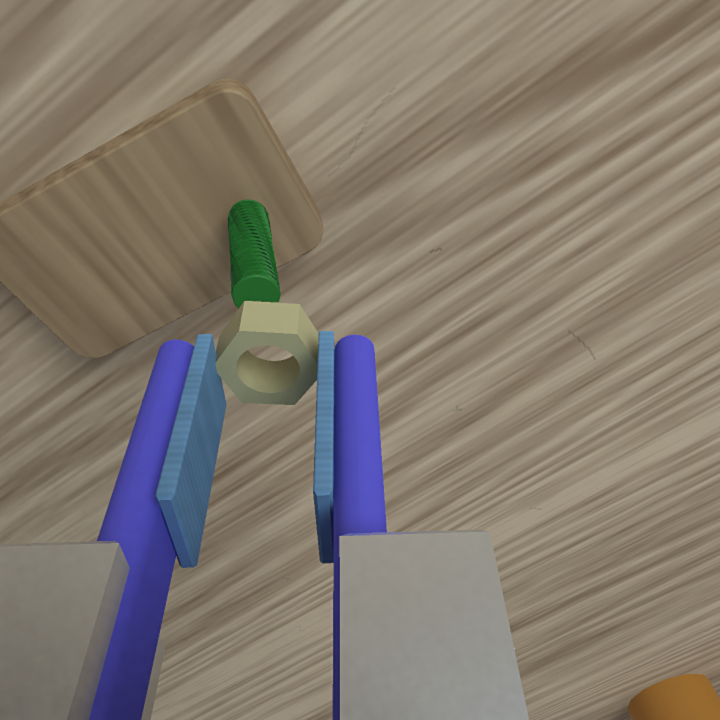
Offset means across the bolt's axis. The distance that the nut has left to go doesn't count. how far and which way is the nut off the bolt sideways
2 mm right
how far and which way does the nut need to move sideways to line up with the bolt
2 mm left
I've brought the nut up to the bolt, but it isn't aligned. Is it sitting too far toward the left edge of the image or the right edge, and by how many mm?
The right edge, 2 mm
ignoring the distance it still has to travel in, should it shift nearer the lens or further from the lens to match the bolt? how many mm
further from the lens, 3 mm
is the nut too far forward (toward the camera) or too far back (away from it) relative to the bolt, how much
too far forward, 3 mm
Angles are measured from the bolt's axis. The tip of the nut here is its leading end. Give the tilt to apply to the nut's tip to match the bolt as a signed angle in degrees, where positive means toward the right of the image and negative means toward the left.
-9°
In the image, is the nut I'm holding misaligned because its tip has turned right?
Yes
